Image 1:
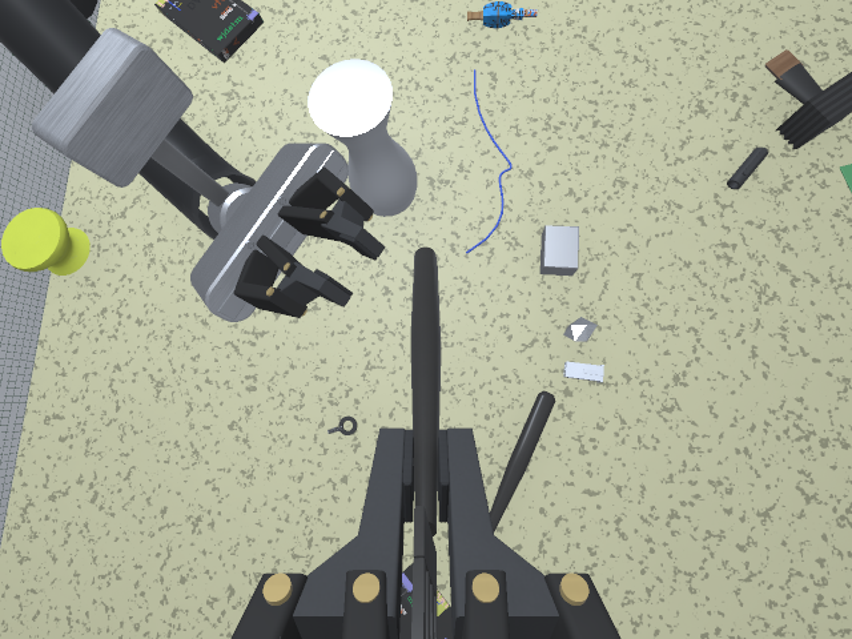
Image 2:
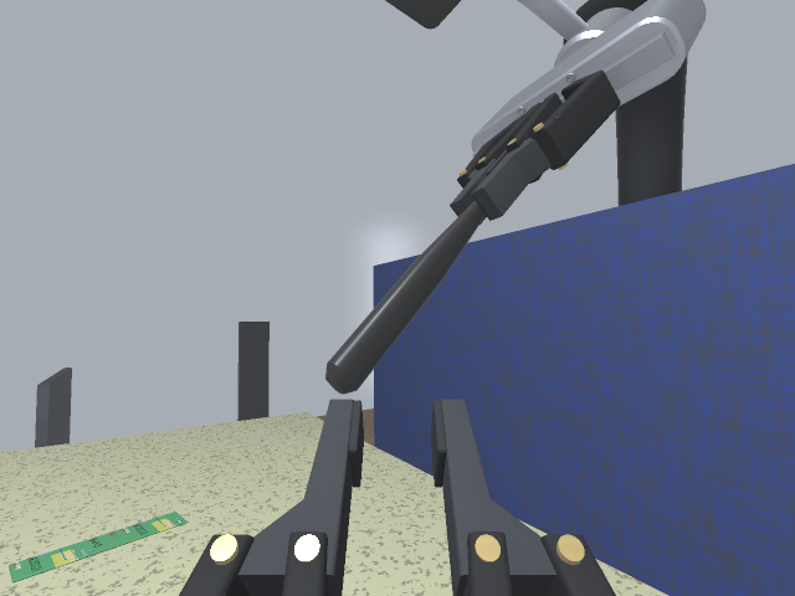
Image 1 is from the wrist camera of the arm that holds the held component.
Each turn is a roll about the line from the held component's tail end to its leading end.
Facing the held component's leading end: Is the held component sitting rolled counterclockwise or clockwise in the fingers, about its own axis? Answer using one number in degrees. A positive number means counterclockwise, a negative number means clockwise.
-9

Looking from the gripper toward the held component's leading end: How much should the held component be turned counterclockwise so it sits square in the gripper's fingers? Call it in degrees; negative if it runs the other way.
-9

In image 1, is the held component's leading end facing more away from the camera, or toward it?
away

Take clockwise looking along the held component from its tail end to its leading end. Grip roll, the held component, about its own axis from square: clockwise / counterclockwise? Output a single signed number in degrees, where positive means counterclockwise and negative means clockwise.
9
